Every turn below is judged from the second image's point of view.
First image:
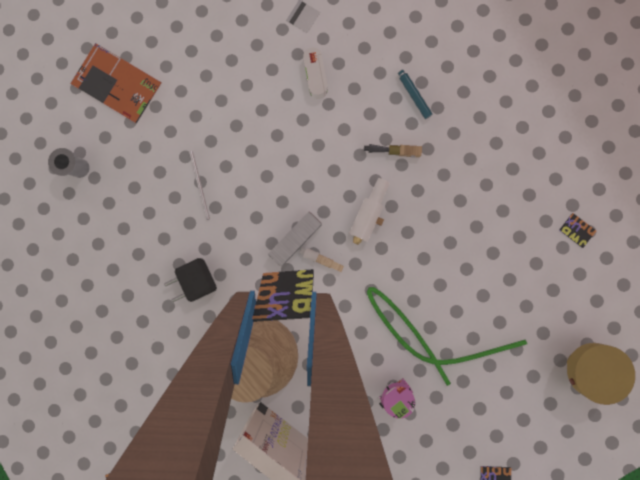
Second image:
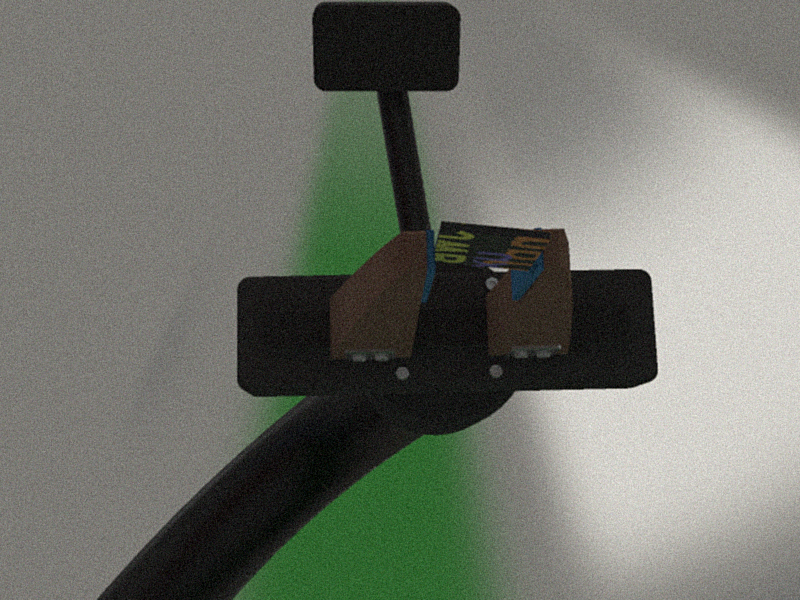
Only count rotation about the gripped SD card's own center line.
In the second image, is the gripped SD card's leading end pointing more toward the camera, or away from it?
toward

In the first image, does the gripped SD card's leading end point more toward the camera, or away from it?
away

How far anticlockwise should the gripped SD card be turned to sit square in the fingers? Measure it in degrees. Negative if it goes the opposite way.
6.7
